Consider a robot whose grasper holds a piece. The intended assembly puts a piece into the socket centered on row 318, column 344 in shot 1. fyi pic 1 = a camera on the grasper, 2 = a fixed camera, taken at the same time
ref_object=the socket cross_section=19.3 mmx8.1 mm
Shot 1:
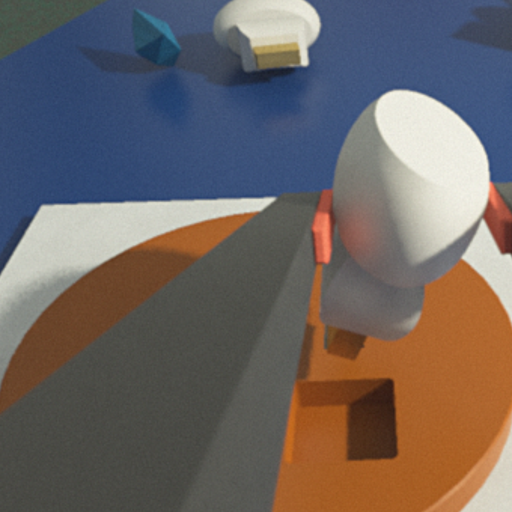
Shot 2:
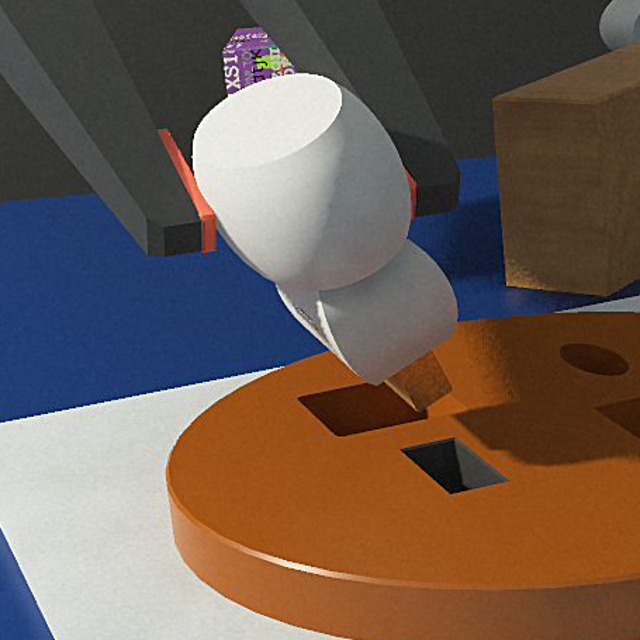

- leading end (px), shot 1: (340, 330)
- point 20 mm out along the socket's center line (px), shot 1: (338, 246)
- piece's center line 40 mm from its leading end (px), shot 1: (417, 166)
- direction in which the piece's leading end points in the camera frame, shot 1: [-0.39, 0.73, 0.56]
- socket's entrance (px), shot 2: (452, 464)
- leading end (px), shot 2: (414, 383)
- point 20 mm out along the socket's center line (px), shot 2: (441, 329)
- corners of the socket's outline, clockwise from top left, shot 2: (401, 449), (454, 438), (506, 480), (451, 493)
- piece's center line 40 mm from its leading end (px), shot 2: (286, 156)
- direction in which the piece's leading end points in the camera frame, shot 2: [0.44, 0.79, 0.41]
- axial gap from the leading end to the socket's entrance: 8 mm
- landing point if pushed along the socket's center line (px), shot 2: (419, 436)
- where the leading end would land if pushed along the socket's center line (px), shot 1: (343, 358)
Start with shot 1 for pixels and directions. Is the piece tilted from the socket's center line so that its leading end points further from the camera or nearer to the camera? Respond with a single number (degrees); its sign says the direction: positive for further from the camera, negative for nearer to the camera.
0
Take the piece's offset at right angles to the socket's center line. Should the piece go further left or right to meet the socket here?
right
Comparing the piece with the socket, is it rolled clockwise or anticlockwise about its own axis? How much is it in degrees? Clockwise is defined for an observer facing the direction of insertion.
0°
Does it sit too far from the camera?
No.
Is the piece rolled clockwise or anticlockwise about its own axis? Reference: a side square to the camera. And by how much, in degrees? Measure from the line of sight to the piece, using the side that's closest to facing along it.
anticlockwise, 15°
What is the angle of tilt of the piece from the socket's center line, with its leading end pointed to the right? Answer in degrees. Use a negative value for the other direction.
-23
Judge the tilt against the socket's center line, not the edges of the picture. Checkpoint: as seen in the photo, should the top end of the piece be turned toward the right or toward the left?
left
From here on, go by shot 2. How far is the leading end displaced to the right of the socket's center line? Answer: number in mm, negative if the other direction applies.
-4
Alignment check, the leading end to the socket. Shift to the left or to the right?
right
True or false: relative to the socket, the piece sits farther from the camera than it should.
True
